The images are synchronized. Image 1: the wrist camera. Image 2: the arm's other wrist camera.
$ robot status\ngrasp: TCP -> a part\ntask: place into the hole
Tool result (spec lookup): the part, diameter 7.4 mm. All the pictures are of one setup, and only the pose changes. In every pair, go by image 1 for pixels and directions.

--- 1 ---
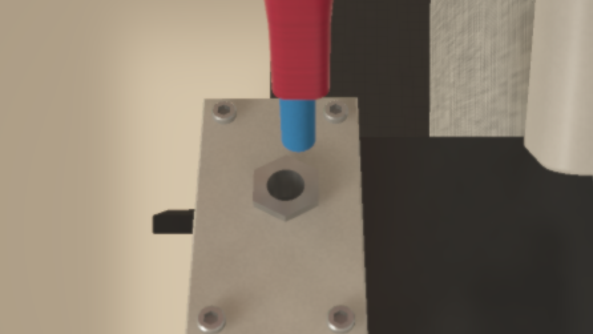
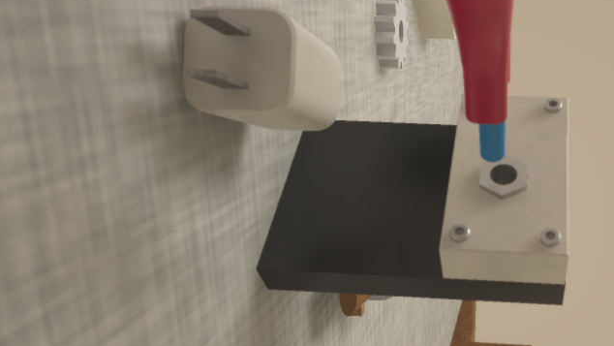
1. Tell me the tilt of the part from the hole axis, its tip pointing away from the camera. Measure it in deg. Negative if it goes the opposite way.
-2

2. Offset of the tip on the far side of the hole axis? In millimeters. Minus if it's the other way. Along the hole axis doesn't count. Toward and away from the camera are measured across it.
2.8
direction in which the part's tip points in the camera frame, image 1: [0.01, 0.56, 0.83]
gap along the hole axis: 13.2 mm

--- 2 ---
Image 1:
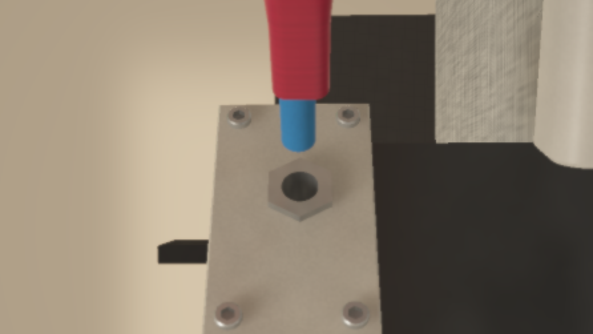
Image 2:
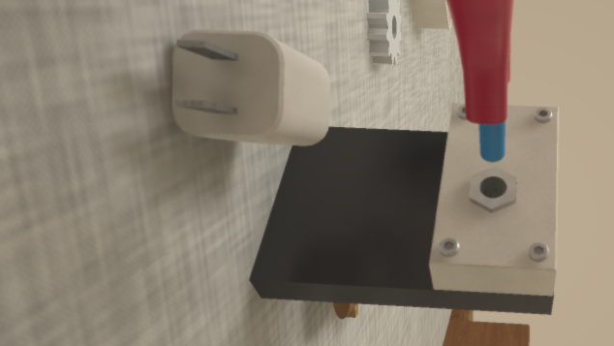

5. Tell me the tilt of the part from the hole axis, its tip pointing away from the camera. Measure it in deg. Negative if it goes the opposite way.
0

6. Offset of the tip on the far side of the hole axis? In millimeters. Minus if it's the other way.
0.0
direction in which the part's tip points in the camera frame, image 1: [0.01, 0.56, 0.83]
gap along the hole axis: 17.0 mm

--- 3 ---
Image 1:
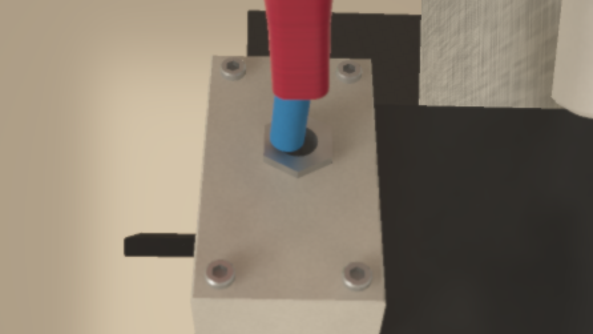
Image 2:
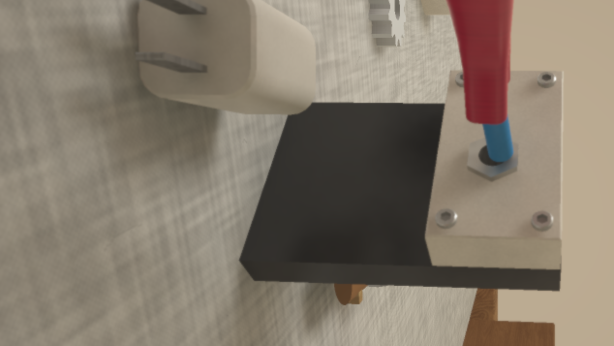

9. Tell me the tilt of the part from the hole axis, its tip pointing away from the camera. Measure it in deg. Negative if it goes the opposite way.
0

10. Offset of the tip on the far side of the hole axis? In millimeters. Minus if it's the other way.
-0.2
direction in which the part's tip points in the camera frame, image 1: [-0.11, 0.56, 0.82]
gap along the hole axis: 1.0 mm

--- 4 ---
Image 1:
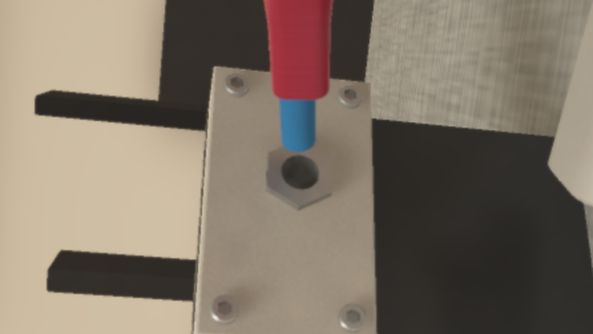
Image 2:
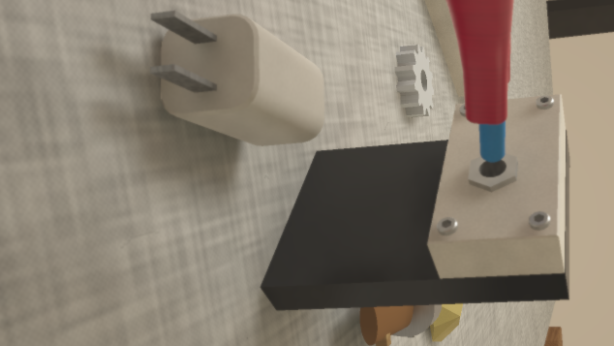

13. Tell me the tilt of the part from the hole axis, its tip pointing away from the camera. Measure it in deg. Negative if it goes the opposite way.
-6

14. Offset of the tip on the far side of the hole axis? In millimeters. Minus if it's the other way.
2.6
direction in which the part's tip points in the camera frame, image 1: [0.01, 0.56, 0.83]
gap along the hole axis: 8.9 mm
